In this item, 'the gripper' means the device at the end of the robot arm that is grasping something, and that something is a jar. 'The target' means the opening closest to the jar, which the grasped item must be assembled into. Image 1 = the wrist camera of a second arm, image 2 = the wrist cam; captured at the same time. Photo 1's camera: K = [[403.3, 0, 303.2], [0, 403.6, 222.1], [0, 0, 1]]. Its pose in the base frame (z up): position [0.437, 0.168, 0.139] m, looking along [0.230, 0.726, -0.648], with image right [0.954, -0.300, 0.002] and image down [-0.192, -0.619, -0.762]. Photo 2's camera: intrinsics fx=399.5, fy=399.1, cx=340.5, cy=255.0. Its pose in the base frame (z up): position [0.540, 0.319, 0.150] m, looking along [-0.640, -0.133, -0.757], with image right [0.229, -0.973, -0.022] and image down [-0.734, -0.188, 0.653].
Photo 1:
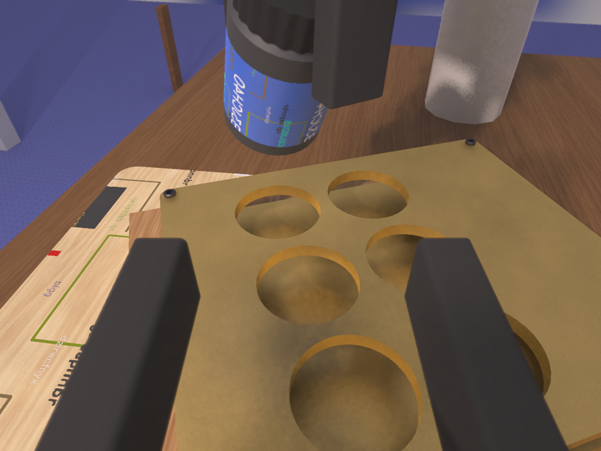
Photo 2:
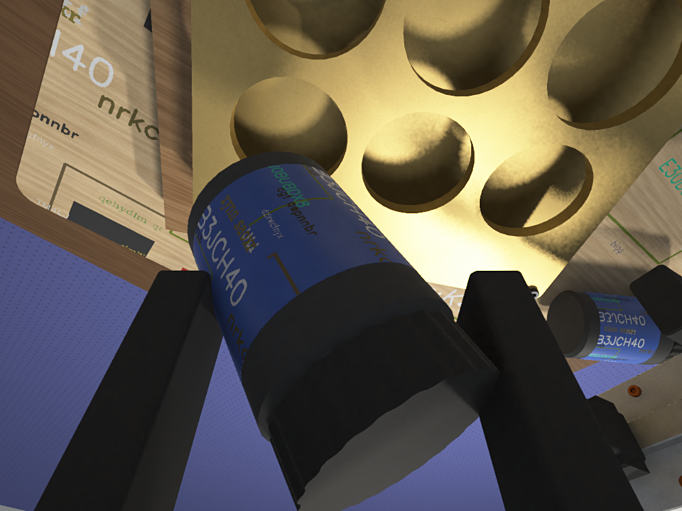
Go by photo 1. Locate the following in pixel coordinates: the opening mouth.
(277, 210)

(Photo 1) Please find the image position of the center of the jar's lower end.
(272, 115)

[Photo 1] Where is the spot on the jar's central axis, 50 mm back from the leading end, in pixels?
(293, 18)

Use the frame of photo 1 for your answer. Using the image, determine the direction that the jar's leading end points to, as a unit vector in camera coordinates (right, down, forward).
[-0.20, 0.37, 0.91]

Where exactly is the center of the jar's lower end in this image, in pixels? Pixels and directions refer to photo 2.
(265, 218)

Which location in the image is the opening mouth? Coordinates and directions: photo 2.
(289, 138)

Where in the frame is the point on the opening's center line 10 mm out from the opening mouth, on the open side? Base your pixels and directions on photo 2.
(285, 150)

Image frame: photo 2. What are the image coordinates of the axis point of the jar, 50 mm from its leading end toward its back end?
(354, 362)

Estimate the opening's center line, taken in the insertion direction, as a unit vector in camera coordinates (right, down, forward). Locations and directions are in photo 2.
[0.02, -0.65, 0.76]

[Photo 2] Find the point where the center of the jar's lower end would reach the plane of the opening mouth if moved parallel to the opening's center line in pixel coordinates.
(288, 138)

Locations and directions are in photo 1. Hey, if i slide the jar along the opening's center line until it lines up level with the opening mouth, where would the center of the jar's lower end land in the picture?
(277, 209)

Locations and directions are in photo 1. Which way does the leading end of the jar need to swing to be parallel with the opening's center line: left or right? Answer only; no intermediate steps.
right

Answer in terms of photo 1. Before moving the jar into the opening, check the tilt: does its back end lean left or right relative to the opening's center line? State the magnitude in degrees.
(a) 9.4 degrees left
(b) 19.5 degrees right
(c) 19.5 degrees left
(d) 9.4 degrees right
d

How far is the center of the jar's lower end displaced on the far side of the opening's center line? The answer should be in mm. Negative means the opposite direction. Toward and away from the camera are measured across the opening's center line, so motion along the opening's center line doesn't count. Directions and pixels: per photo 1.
0.3

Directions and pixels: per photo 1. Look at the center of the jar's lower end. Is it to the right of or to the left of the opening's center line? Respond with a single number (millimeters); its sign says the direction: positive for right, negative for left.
-0.1

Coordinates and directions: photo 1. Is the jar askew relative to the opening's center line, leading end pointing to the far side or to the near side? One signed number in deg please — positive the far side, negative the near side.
27.9

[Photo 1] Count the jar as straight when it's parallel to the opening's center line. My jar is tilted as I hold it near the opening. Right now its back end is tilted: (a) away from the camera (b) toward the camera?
b
